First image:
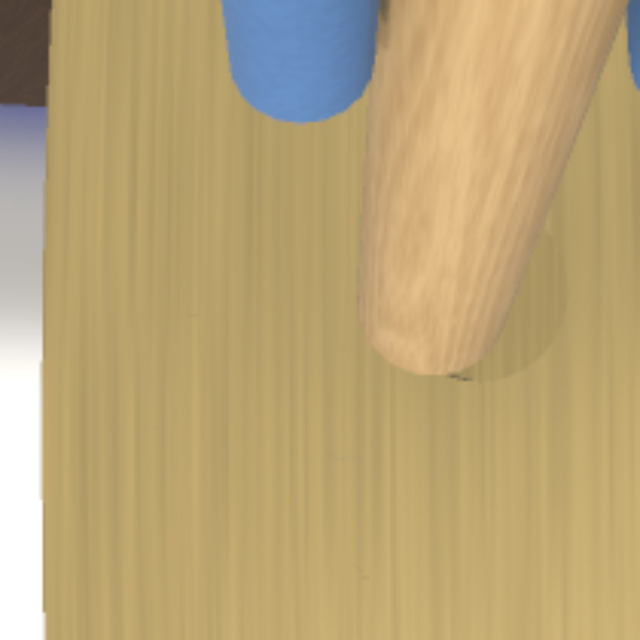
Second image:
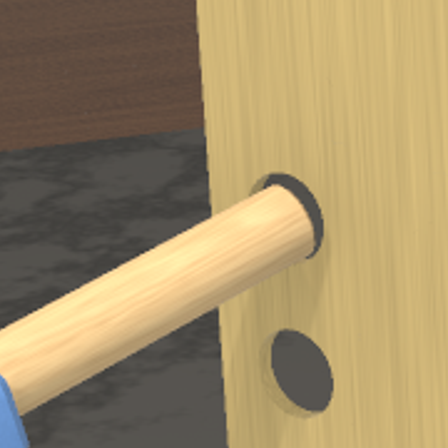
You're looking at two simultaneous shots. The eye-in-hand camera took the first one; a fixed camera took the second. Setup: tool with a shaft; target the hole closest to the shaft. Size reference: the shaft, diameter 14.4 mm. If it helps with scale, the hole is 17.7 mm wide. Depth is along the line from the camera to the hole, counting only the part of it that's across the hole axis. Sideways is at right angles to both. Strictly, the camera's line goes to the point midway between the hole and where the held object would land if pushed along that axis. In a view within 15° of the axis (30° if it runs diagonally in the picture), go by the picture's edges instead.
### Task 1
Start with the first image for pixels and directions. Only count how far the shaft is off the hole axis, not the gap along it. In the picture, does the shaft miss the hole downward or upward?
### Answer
It misses downward in the picture.
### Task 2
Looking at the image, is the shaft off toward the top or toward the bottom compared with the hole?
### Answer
It's off toward the bottom of the image.
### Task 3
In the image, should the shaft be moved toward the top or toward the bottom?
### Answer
Top
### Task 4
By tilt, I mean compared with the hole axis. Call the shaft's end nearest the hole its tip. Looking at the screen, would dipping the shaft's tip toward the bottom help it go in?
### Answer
No
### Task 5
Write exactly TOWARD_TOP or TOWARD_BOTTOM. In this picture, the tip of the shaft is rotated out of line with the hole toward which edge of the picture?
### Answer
TOWARD_BOTTOM
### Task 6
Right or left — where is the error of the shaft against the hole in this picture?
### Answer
Left
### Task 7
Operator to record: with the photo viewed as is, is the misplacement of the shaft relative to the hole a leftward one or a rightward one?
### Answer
Leftward
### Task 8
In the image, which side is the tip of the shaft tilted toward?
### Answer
Left
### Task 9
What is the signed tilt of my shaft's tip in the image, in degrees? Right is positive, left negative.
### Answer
-18°
